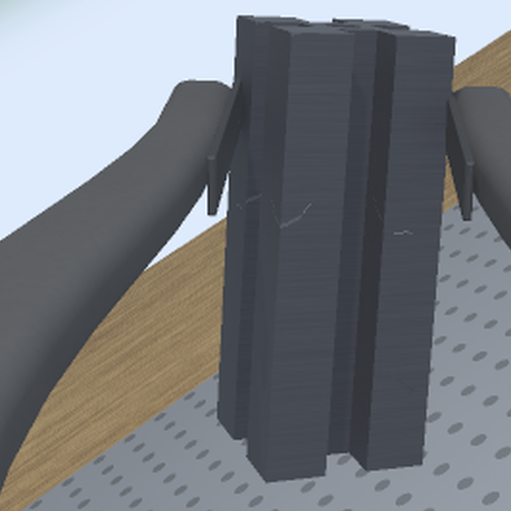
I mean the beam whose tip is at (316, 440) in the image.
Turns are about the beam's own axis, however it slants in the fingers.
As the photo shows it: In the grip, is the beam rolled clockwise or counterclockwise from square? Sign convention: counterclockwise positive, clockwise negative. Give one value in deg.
22.0
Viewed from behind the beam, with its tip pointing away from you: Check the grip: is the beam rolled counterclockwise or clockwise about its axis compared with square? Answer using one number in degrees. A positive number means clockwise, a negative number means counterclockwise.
-22.0
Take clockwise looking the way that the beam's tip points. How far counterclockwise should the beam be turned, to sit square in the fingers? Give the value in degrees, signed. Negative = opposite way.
-22.0
